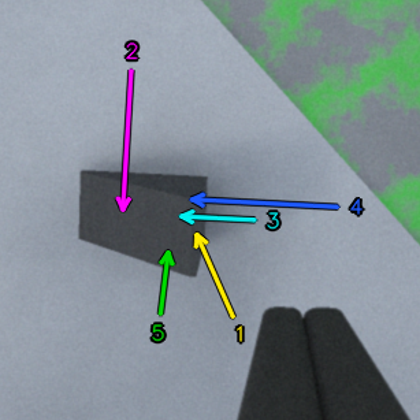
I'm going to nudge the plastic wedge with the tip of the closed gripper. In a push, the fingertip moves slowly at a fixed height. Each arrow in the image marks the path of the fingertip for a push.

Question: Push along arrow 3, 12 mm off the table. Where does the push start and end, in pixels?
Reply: From (254, 219) to (181, 216)

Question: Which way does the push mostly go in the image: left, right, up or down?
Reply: left

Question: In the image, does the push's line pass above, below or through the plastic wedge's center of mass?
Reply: Through it

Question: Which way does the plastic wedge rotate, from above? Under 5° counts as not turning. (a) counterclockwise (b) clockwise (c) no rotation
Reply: c
